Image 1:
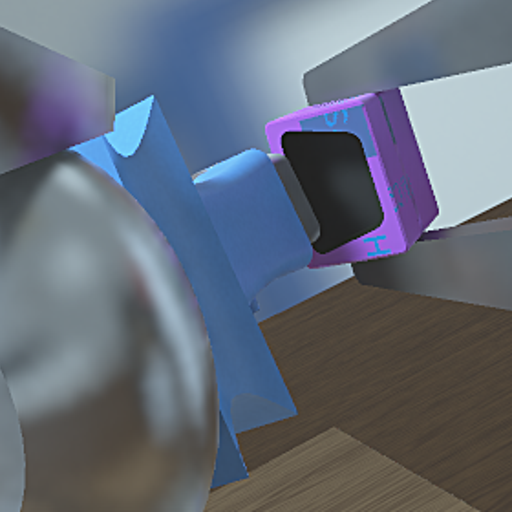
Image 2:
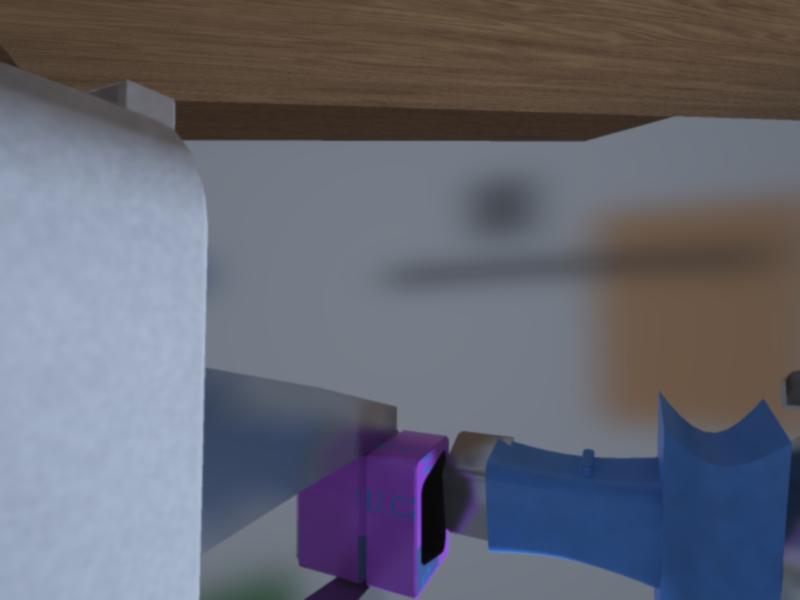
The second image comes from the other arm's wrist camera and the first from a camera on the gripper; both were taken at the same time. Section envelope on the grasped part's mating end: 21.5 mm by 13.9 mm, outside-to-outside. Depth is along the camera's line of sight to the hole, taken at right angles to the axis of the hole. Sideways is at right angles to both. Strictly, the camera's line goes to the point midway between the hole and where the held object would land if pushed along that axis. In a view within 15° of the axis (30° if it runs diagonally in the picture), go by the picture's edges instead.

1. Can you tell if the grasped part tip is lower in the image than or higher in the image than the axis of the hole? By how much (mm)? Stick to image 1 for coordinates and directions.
4.8 mm lower
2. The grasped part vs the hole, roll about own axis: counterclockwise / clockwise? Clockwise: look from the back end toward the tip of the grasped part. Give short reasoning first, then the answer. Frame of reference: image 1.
Across its tip, its midline runs from (248, 153) to (297, 258)
Matched to the hole, that would run from (256, 151) to (289, 260)
So it's rolled about 10° counterclockwise
So: Counterclockwise
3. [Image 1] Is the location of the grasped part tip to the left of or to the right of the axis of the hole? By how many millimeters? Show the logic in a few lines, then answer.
Tip at (272, 205), hole at (333, 185)
Gap along the axis ≈ 0.1 mm
Pushed straight in, it lands at (272, 205)
Its miss has a component of 61.0 px left
Scale that way ≈ 5.46 px/mm
Offset = 61.0 / 5.46 = 11.2 mm
So: 11.2 mm left
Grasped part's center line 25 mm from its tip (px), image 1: (216, 240)
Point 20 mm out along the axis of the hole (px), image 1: (295, 212)
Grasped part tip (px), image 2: (453, 485)
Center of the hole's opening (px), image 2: (434, 511)
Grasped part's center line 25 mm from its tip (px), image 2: (569, 505)
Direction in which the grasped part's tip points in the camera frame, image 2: [-0.91, -0.01, 0.42]
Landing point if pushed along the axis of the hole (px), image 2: (453, 485)
